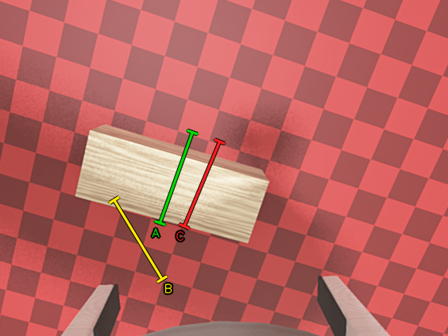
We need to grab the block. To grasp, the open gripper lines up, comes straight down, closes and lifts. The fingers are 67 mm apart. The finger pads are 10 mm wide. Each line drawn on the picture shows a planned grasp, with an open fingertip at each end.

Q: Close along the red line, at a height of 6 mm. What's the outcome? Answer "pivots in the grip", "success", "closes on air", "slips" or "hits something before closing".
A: success
